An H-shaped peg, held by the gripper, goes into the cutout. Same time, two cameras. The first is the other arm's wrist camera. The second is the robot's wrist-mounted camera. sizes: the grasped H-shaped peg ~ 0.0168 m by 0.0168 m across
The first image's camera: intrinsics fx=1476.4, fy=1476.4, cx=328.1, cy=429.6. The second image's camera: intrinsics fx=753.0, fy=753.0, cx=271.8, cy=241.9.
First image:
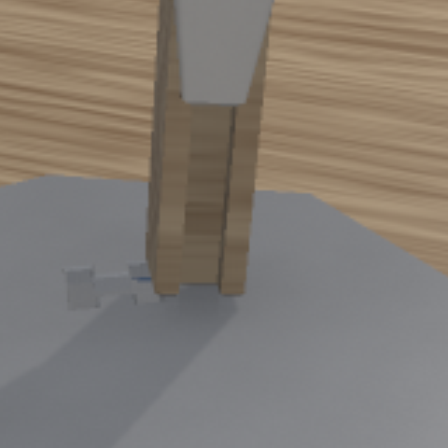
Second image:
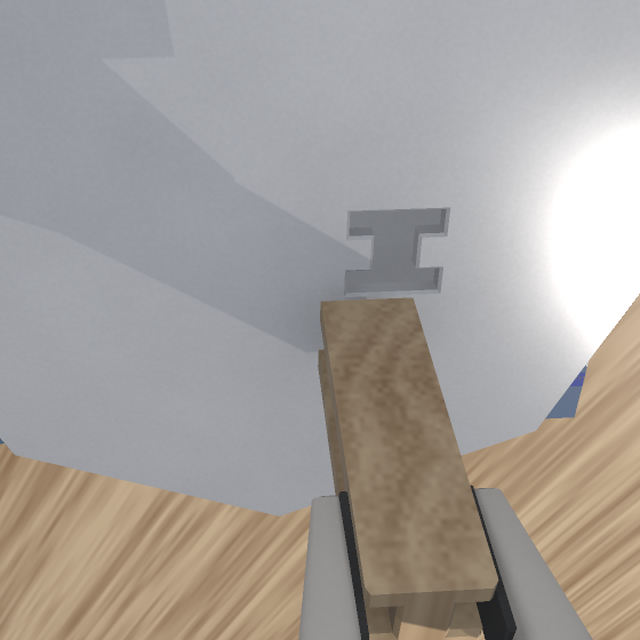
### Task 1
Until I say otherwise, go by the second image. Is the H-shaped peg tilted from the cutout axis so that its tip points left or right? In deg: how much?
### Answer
2° right

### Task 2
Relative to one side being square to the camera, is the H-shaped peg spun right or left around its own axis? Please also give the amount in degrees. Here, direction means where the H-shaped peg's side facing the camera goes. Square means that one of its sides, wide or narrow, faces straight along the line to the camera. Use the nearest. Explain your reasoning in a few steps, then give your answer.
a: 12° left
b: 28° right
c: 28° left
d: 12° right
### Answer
Across its tip, its midline runs from (322, 332) to (404, 328)
Square to the camera, that would run from (323, 338) to (403, 322)
So it's rolled about 12° right
Answer: d

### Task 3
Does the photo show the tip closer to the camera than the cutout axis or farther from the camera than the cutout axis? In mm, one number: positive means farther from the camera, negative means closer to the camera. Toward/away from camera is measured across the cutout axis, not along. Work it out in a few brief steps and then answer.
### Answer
The second image: tip at (363, 330), cutout at (395, 253)
The first image: tip at (193, 276), cutout at (113, 283)
Let g be the gap along the axis, d the offset away from the second image's camera, and s the offset to the right in the second image
s ≈ -9.8 mm
In the second image it looks 11.5 mm out along the axis: 0.55 g + 0.83 d + 0.05 s = 11.5
In the first image it looks 0.2 mm out along the axis: 0.89 g + 0.16 d + 0.43 s = 0.2
Solving: g = 2.7 mm, d = 12.7 mm
Answer: 12.7

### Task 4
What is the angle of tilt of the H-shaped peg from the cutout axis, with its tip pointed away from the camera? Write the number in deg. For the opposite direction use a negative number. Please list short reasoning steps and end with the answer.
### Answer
If it were straight, the H-shaped peg would be seen about 38° from end-on
It's seen about 45° from end-on
Its tail end leans 45 - 38 = 7° farther from the camera, so its tip points closer to the camera
Answer: -7

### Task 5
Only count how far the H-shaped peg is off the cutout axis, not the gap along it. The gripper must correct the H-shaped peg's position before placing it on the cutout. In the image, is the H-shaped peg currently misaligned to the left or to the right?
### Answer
To the left

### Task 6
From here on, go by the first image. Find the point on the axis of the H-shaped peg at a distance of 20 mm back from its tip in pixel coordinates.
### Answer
(201, 178)

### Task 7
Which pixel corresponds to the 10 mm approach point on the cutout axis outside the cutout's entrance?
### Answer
(109, 236)

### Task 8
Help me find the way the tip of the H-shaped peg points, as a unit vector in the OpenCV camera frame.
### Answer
[-0.12, 0.85, 0.52]

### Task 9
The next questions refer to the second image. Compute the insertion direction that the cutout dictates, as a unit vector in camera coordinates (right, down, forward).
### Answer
[-0.05, -0.50, 0.86]

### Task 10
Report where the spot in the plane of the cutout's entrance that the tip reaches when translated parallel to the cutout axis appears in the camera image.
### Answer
(361, 321)

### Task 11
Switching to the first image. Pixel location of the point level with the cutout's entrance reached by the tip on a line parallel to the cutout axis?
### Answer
(194, 289)

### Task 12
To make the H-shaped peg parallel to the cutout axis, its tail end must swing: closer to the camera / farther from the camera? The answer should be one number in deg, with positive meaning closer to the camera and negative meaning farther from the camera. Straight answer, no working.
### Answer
1

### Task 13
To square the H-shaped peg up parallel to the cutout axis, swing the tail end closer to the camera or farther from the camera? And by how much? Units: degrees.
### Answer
1° closer
